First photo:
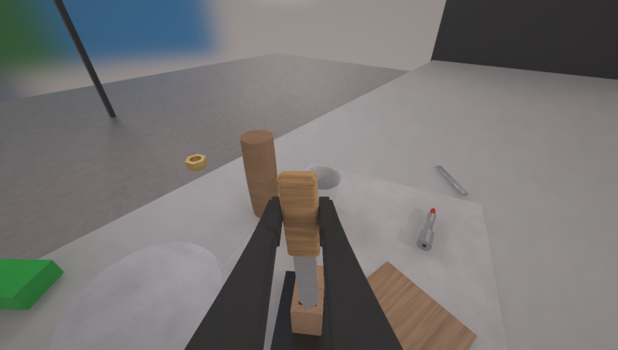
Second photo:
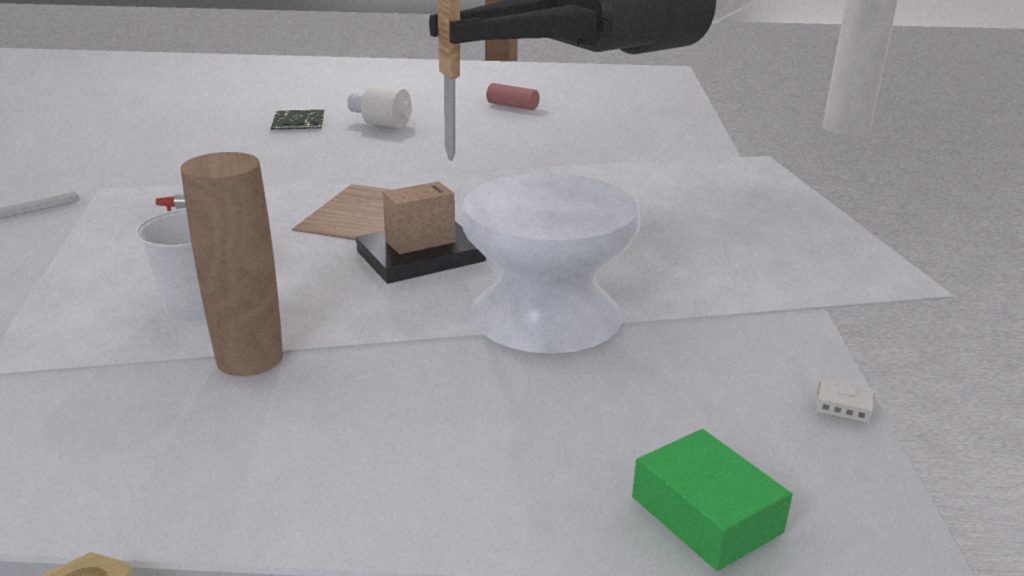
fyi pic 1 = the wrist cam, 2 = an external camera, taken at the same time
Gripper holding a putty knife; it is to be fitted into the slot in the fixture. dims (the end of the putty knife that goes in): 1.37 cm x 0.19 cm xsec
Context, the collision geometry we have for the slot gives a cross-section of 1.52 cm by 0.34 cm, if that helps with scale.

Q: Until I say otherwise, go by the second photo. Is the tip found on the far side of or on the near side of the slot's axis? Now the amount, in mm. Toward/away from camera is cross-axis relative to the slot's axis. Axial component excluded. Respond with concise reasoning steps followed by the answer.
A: The second photo: tip at (450,159), slot at (436,188)
The first photo: tip at (309,306), slot at (307,303)
Let g be the gap along the axis, d the offset away from the second photo's camera, and s the offset to the right in the second photo
s ≈ 9.8 mm
In the second photo it looks 20.1 mm out along the axis: 0.93 g + 0.37 d = 20.1
In the first photo it looks 1.5 mm across the axis (right is positive): 0.85 d - 0.52 s = 1.5
Solving: g = 18.5 mm, d = 7.8 mm
Final answer: far side, 7.8 mm
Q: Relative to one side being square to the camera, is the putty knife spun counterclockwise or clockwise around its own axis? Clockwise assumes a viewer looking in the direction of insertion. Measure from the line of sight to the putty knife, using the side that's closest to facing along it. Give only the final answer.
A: counterclockwise
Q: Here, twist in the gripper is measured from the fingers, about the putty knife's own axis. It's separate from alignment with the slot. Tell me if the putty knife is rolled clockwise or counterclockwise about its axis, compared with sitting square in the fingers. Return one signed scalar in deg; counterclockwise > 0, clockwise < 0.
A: -6
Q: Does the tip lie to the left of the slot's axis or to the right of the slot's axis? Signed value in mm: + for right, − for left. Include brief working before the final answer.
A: Tip at (450,159), slot at (436,188)
Gap along the axis ≈ 18.6 mm
Pushed straight in, it lands at (450,184)
Its miss has a component of 13.9 px right
Scale that way ≈ 1.42 px/mm
Offset = 13.9 / 1.42 = 9.8 mm
Final answer: 9.8
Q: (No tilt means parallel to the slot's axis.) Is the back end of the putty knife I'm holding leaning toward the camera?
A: Yes.
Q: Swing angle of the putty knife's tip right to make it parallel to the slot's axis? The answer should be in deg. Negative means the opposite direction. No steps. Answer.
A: 1
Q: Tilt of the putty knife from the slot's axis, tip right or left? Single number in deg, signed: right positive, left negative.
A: -1
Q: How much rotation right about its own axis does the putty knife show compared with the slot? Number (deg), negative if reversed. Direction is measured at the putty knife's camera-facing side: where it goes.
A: 0
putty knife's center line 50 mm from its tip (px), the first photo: (305,263)
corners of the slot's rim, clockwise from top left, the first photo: (298,300), (316,302), (316,306), (297,304)
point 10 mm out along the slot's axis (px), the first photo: (307,296)
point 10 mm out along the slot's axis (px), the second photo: (436,175)
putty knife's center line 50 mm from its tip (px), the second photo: (449,90)
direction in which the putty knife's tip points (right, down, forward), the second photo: [-0.03, 0.85, 0.52]
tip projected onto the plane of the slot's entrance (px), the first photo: (309,319)
